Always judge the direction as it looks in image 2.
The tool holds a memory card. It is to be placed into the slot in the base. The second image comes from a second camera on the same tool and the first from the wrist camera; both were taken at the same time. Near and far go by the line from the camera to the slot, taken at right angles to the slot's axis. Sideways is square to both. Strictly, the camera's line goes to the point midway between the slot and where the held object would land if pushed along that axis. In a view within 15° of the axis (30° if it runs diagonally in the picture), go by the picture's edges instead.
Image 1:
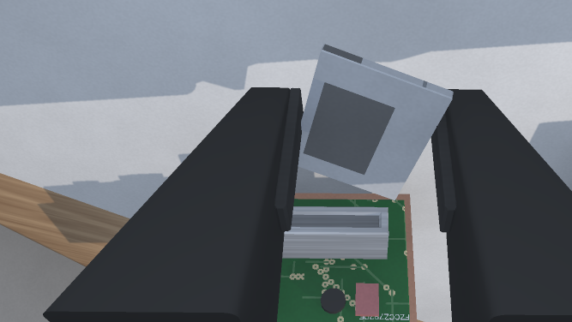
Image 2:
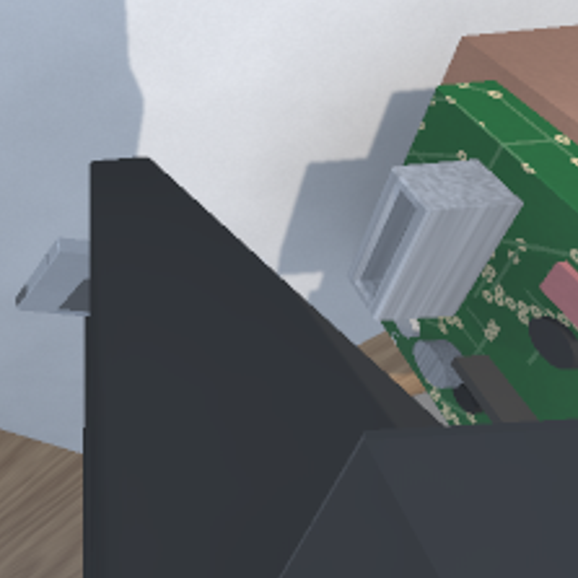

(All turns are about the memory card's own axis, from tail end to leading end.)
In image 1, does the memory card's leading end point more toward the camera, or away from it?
Away
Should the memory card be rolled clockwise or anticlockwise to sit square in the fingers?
Anticlockwise
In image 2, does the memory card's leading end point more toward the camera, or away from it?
Away
